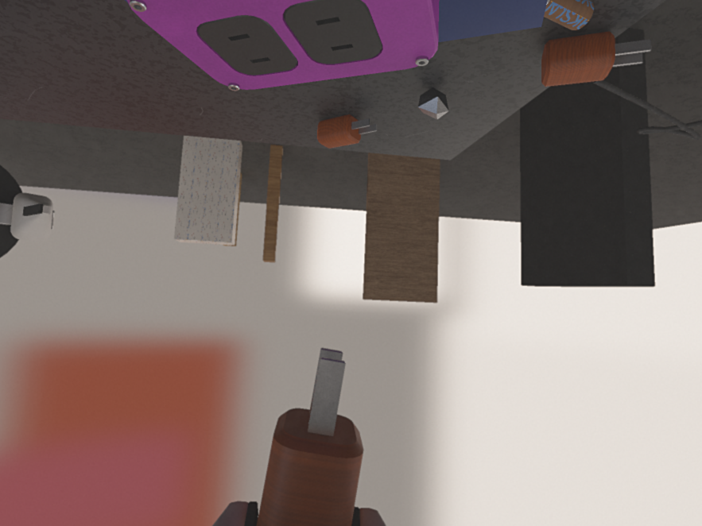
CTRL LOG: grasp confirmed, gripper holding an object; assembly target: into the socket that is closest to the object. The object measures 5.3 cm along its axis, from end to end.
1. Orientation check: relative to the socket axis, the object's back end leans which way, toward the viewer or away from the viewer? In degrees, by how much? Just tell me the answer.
2 deg away
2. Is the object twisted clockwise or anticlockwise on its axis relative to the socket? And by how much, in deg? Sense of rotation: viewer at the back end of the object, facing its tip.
21 deg clockwise
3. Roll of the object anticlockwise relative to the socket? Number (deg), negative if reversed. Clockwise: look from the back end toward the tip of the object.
-21
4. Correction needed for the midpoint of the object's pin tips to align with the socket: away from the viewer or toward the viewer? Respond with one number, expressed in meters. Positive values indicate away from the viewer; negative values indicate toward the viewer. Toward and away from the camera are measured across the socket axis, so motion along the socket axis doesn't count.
0.0008
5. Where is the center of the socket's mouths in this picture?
(335, 34)
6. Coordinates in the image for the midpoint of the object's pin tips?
(332, 354)
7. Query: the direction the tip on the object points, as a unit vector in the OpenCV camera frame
[0.17, -0.98, 0.09]
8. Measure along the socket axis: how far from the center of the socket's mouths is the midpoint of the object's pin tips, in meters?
0.0904 m
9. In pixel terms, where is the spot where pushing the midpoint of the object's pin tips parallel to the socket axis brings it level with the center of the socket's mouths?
(347, 33)
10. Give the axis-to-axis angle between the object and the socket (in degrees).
8
